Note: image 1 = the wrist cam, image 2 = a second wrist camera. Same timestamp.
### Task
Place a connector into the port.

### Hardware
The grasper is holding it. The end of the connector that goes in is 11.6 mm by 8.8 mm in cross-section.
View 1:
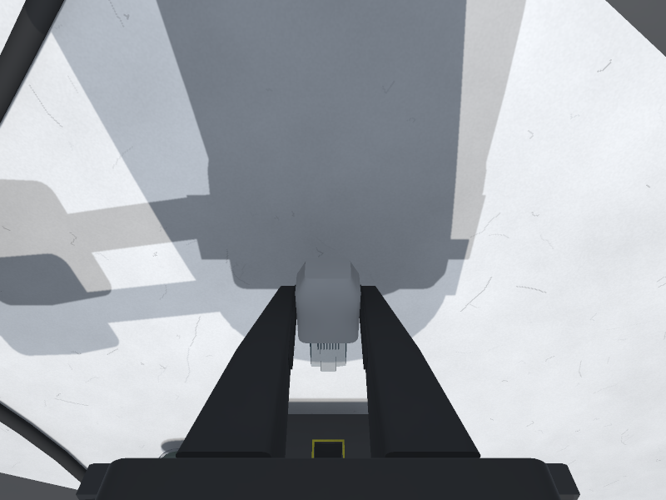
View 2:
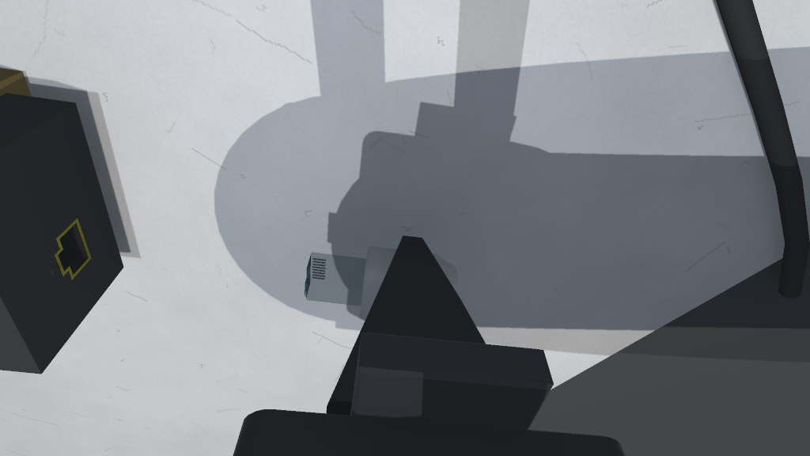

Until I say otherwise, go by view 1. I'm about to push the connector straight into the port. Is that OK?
Yes. It's lined up and straight, so guide it straight in.
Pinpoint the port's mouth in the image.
(328, 449)
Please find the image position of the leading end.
(328, 358)
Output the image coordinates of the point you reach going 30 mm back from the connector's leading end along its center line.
(328, 293)
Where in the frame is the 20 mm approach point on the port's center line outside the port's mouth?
(328, 424)
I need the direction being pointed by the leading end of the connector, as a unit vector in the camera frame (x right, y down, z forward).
[0.00, 0.79, 0.61]
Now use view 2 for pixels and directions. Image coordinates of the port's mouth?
(74, 249)
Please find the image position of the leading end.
(308, 276)
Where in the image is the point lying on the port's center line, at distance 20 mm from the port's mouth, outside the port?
(153, 258)
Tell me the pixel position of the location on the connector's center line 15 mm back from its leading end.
(363, 282)
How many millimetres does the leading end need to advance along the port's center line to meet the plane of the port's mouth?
60.8 mm
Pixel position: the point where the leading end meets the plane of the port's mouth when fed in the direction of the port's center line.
(75, 248)
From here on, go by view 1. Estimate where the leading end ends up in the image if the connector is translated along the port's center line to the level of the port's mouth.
(328, 449)
